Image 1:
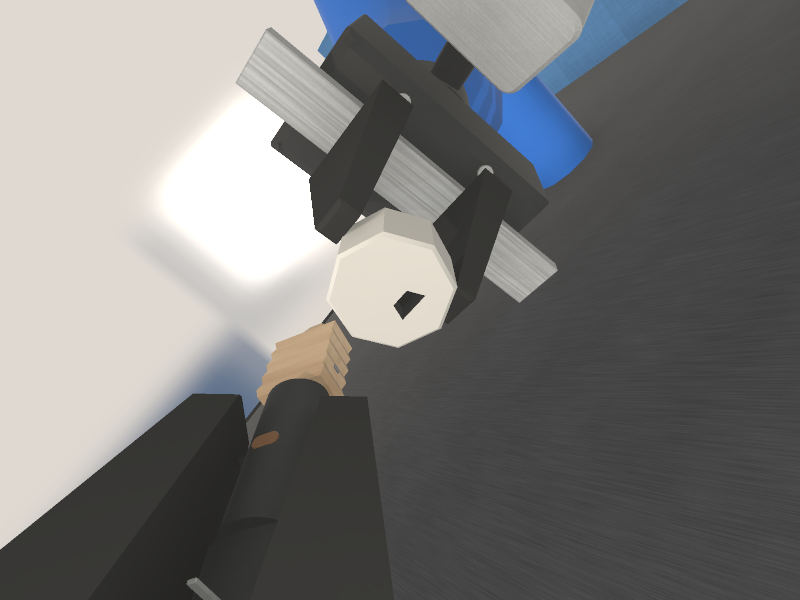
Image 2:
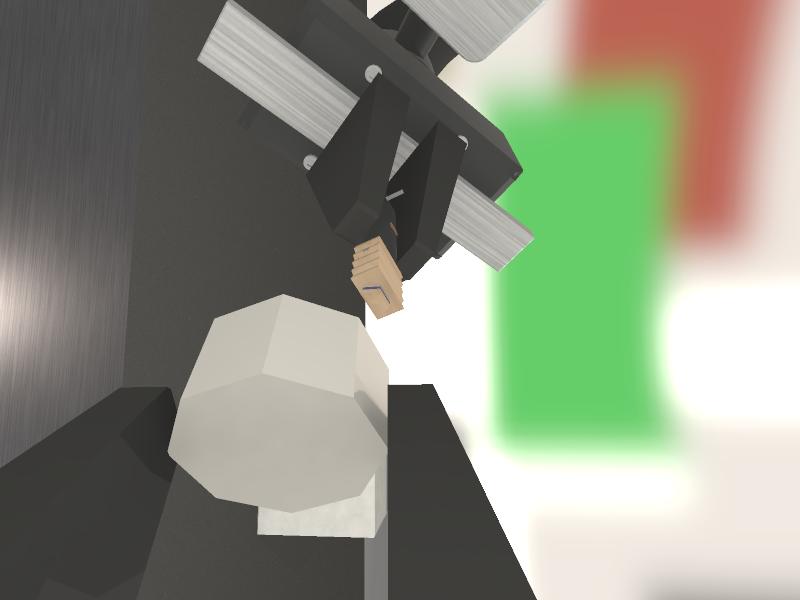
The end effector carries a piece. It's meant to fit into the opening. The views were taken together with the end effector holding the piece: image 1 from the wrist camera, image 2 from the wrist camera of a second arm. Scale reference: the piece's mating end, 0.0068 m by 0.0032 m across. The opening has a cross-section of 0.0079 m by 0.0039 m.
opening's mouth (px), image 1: [407, 303]
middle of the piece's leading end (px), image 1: [318, 328]
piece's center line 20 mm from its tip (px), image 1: [297, 404]
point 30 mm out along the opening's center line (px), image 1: [409, 389]
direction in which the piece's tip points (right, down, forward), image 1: [0.02, -0.50, 0.86]
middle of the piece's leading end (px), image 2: [377, 309]
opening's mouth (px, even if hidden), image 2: [269, 363]
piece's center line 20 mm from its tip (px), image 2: [378, 257]
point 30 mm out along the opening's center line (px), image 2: [296, 259]
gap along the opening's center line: 20.3 mm
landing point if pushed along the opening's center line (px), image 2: [376, 386]
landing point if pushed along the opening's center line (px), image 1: [331, 278]

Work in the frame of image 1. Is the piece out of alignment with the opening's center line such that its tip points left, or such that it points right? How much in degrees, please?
1.2 degrees right

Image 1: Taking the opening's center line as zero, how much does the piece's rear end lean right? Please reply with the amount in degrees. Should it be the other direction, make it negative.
-1.2

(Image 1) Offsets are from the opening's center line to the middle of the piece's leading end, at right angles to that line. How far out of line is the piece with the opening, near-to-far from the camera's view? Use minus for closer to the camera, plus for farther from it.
-4.1 mm

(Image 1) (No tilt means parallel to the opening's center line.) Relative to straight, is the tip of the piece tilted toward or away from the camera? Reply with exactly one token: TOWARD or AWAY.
TOWARD

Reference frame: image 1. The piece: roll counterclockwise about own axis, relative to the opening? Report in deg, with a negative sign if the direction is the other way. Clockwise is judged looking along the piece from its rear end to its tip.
-26.5

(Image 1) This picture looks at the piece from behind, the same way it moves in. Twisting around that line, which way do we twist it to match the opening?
Counterclockwise.

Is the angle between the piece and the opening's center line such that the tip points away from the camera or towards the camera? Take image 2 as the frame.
towards

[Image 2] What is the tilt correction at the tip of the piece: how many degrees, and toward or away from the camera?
2.0° away from the camera
